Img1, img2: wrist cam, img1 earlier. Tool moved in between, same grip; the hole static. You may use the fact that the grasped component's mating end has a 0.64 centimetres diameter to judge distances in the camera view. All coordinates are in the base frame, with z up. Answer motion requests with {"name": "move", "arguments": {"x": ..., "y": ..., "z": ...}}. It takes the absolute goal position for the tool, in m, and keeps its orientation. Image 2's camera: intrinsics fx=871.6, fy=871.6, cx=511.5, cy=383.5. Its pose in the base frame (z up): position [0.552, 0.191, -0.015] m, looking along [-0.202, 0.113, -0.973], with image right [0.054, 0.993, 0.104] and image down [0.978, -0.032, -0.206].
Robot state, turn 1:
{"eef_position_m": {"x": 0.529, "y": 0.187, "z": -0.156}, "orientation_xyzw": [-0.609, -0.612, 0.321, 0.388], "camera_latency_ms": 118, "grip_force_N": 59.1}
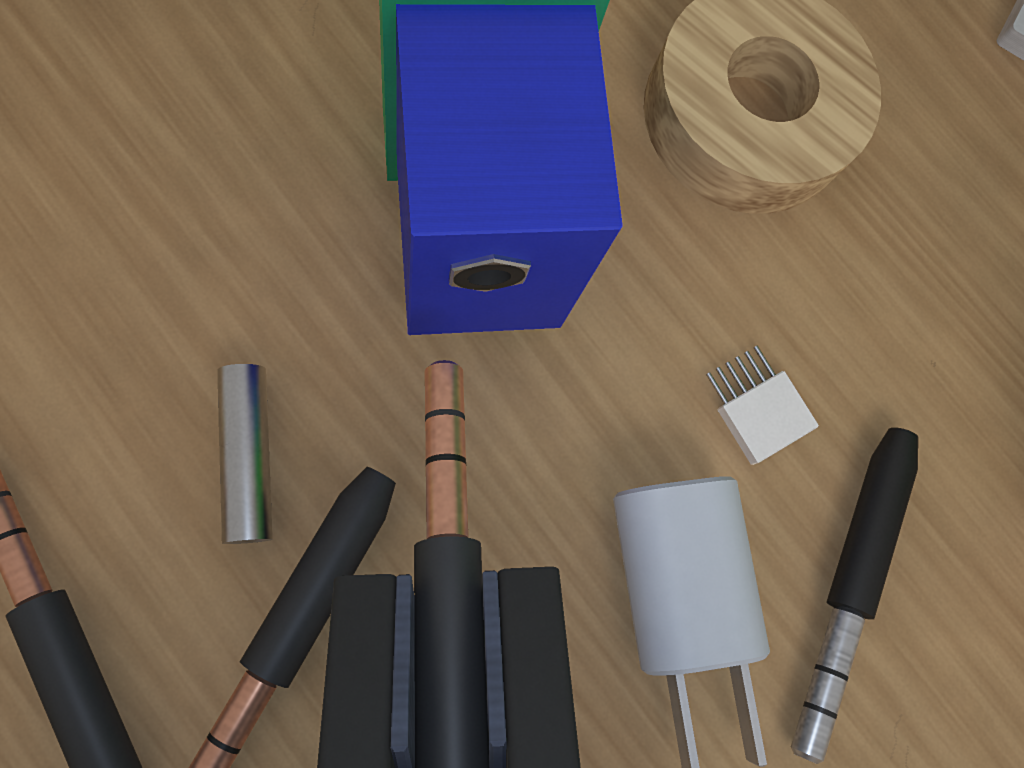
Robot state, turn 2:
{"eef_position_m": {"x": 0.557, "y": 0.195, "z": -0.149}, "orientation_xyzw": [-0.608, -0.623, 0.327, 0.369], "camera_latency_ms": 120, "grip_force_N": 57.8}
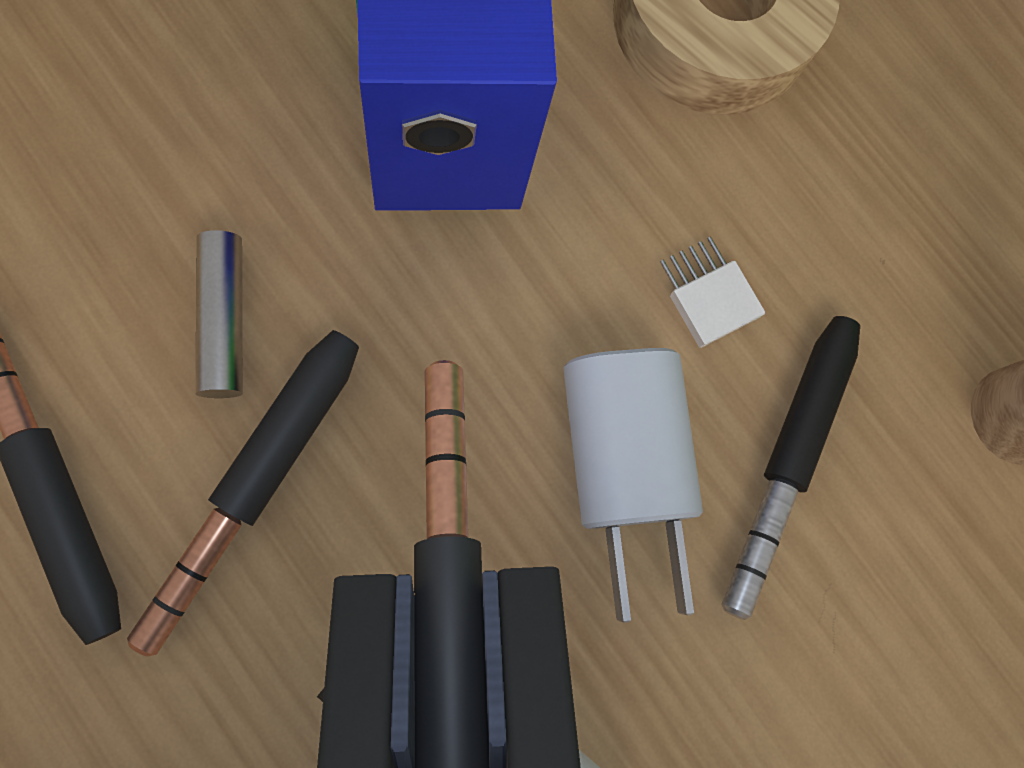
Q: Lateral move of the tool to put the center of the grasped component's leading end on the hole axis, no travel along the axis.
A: {"name": "move", "arguments": {"x": 0.557, "y": 0.196, "z": -0.148}}
